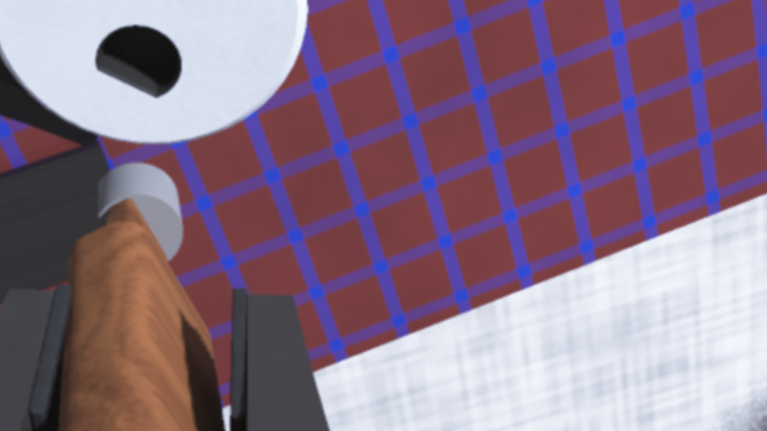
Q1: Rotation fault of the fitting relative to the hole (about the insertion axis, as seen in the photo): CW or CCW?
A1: CW
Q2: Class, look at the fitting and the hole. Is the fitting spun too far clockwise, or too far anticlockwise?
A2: clockwise
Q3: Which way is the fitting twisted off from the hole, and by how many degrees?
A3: Clockwise, 36.1°
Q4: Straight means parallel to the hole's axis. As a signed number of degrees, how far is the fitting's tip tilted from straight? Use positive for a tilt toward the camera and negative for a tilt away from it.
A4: -11.9°
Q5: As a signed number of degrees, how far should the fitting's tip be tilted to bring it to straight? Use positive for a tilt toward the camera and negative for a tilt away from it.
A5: +11.9°
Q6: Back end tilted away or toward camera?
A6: toward
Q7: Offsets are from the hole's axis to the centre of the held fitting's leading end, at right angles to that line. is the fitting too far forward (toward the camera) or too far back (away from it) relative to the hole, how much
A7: too far back, 3.7 mm
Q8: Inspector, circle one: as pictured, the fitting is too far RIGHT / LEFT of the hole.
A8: Right
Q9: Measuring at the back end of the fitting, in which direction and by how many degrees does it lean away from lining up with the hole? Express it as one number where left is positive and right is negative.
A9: -5.2°
